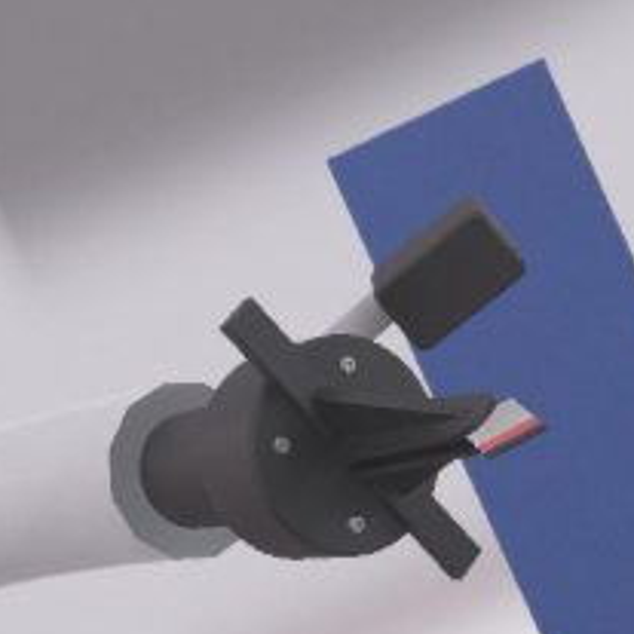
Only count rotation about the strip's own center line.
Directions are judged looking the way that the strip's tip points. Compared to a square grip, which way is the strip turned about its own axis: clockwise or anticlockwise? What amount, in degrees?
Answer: anticlockwise, 16°
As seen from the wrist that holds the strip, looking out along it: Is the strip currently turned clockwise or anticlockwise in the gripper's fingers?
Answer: anticlockwise
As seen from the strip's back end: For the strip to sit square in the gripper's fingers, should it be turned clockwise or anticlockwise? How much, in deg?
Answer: clockwise, 16°
